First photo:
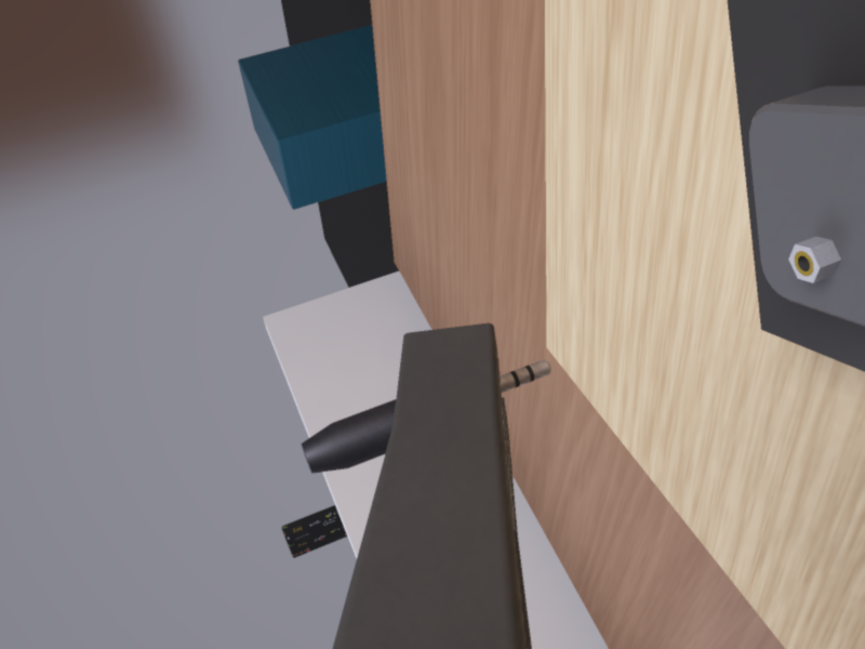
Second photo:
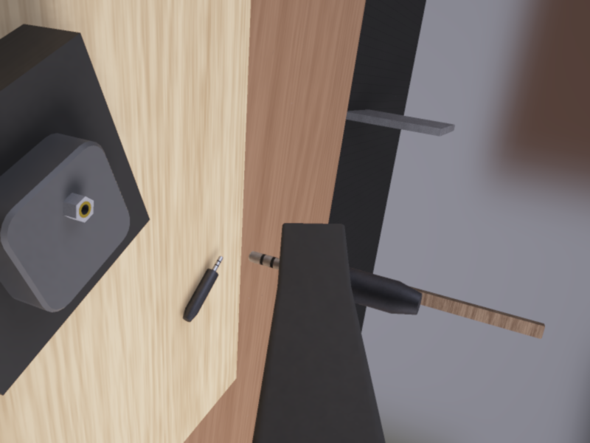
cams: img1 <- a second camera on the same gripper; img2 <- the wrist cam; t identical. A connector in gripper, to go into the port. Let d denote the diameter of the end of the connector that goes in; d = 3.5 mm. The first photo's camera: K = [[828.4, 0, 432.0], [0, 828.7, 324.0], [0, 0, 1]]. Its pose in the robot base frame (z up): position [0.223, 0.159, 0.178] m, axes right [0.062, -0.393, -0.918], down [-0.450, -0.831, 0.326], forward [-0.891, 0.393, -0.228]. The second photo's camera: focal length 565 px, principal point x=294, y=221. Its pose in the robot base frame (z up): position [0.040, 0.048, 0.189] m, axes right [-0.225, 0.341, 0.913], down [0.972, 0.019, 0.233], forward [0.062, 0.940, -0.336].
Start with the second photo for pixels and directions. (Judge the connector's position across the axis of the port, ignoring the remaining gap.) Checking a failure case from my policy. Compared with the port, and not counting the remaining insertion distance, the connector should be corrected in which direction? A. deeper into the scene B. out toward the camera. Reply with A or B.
A
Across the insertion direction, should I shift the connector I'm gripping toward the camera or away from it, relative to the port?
I should shift it away from the camera.
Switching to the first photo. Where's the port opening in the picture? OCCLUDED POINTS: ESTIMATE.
x=803, y=263
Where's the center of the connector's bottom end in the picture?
x=548, y=366
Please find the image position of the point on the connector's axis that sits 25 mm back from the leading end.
x=440, y=407
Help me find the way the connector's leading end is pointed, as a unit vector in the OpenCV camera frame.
[0.92, -0.33, 0.23]
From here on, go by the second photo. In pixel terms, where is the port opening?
x=85, y=209
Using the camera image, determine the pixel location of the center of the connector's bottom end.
x=250, y=255
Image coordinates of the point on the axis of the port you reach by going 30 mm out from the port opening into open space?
x=154, y=229
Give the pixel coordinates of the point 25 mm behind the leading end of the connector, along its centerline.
x=324, y=277
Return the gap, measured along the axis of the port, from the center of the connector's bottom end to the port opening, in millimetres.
66.8
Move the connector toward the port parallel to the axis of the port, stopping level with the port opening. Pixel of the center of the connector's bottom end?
x=83, y=208
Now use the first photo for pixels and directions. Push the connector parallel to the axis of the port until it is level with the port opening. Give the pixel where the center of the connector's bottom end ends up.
x=805, y=268
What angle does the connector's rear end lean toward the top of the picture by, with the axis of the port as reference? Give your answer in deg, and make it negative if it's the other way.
0
